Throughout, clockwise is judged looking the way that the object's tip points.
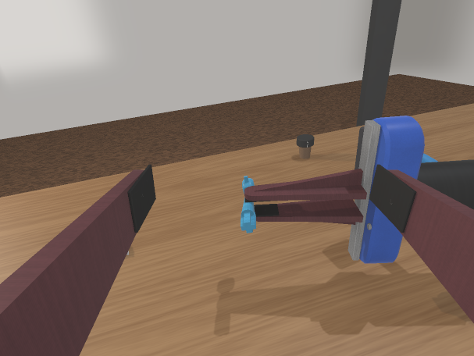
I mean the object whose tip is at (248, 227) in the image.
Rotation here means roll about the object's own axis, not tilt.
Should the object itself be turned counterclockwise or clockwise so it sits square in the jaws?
Counterclockwise

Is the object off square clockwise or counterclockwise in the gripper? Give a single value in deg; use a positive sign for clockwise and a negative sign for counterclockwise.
+8
